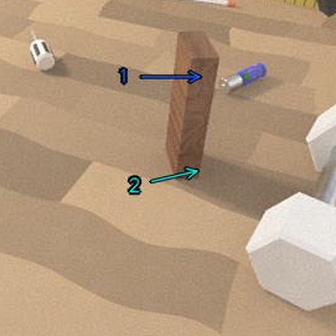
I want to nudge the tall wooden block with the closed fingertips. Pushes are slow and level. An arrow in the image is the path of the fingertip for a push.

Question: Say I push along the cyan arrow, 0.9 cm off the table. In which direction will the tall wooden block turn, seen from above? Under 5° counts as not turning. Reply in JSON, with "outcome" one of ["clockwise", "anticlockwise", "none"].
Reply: {"outcome": "anticlockwise"}

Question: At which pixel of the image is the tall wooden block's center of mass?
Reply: [188, 109]

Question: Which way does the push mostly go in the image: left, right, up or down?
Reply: right

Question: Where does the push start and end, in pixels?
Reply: From [151, 181] to [196, 171]
